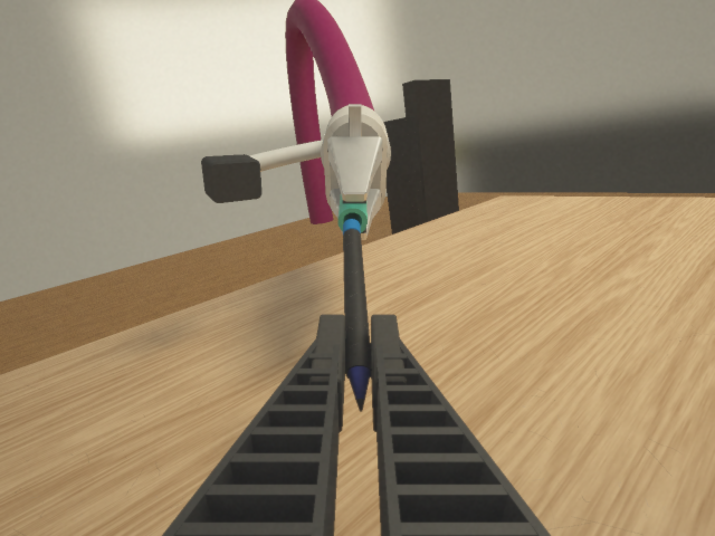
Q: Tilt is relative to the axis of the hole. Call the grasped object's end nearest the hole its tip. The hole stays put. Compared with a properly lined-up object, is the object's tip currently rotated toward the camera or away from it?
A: The tip is rotated 5° toward the camera.
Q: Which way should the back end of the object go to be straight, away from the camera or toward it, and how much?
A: Toward the camera, 5 degrees.
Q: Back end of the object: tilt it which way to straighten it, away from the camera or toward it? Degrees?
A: Toward the camera, 5°
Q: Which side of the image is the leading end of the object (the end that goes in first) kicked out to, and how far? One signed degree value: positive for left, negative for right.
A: 3°
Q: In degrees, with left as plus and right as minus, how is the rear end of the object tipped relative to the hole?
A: -3°
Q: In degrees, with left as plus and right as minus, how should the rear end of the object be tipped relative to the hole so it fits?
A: +3°
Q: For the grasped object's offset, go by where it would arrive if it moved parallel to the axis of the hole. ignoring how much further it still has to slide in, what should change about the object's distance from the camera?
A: make it farther
